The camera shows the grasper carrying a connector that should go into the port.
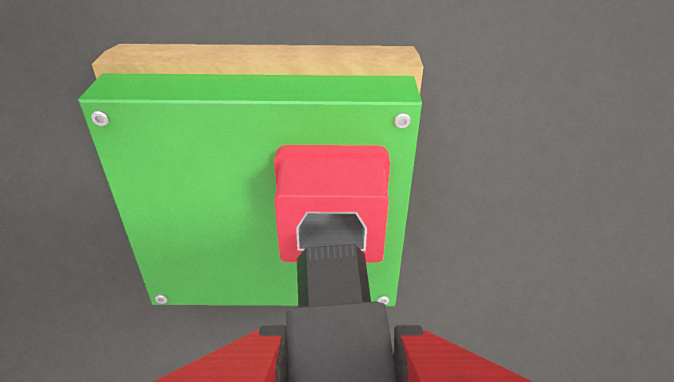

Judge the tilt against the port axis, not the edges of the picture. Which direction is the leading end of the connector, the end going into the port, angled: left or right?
left

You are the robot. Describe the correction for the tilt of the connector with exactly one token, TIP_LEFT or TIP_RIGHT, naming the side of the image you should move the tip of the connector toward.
TIP_RIGHT

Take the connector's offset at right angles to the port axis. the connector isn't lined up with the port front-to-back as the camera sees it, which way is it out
back, away from the camera

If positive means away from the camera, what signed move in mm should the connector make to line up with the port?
-1.8 mm

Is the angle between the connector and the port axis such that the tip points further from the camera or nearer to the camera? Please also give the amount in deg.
Nearer, 15°

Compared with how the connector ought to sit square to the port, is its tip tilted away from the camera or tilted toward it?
Toward it

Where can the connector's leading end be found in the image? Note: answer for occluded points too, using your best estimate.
(330, 257)

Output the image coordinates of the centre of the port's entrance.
(331, 231)

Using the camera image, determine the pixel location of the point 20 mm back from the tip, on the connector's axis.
(336, 325)

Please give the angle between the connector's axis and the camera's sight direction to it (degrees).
61°

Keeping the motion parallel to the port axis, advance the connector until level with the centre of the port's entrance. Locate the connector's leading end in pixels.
(331, 236)

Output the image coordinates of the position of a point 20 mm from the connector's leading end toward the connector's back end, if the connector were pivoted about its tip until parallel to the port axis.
(330, 315)
